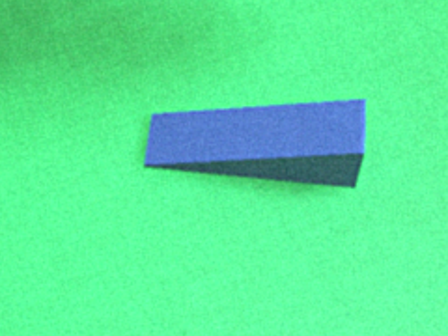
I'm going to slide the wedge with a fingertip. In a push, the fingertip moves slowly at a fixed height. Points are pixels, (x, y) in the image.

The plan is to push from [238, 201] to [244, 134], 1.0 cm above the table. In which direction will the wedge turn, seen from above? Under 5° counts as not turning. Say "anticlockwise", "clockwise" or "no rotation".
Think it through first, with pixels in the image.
In the image, it goes mostly up.
The center of mass is at [282, 142].
The push's line passes left of the center of mass.
Pushing up, left of the center of mass, turns it clockwise.
Answer: clockwise
